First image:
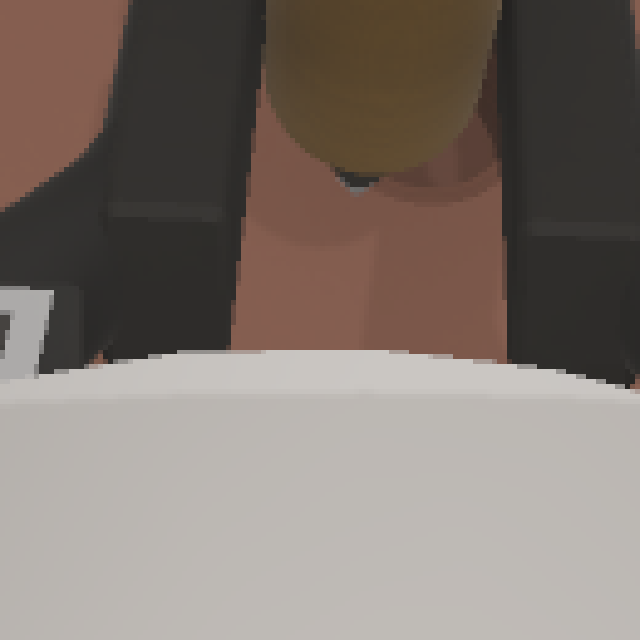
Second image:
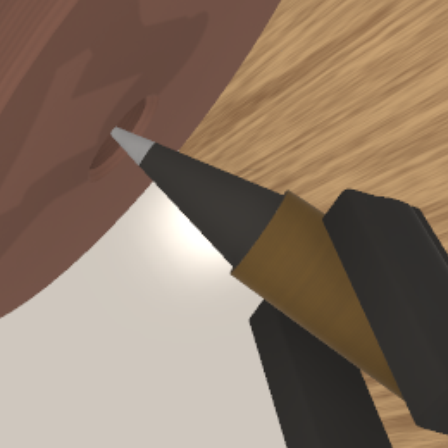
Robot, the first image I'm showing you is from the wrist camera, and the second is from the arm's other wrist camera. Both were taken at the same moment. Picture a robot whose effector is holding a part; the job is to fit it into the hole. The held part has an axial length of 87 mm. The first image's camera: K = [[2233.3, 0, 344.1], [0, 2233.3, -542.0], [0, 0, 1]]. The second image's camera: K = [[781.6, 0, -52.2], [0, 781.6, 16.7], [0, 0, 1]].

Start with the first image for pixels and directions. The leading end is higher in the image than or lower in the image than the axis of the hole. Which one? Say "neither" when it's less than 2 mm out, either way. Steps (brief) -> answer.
Leading end at [356, 184], hole at [429, 82]
Gap along the axis ≈ 0.2 mm
Pushed straight in, it lands at [355, 185]
Its miss has a component of 102.8 px down in the image
Scale that way ≈ 14.63 px/mm
Offset = 102.8 / 14.63 = 7.0 mm
Final answer: lower

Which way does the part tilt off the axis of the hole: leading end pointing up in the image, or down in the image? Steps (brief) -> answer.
Leading end at [356, 184]
20 mm back along its center line: [370, 80]
If it were straight, that would be at [362, 119]
The difference has a component of 39.8 px up in the image
At about 16.52 px/mm, that's 39.8 / 16.52 = 2.4 mm
Its tail end leans asin(2.4 / 20) = 7° that way, so its leading end points down in the image
Final answer: down

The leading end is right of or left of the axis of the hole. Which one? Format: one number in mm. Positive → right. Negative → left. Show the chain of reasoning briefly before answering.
Leading end at [356, 184], hole at [429, 82]
Gap along the axis ≈ 0.2 mm
Pushed straight in, it lands at [355, 185]
Its miss has a component of 74.5 px left
Scale that way ≈ 14.32 px/mm
Offset = 74.5 / 14.32 = 5.2 mm
Final answer: -5.2
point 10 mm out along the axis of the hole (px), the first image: [436, 47]
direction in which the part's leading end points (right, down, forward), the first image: [-0.04, 0.59, 0.81]
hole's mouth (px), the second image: [124, 138]
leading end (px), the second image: [113, 130]
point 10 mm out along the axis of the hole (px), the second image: [179, 181]
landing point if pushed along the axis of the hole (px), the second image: [111, 129]

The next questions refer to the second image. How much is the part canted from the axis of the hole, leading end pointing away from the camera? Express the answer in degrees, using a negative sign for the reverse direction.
-6

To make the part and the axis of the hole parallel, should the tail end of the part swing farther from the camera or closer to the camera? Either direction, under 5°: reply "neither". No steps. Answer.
closer
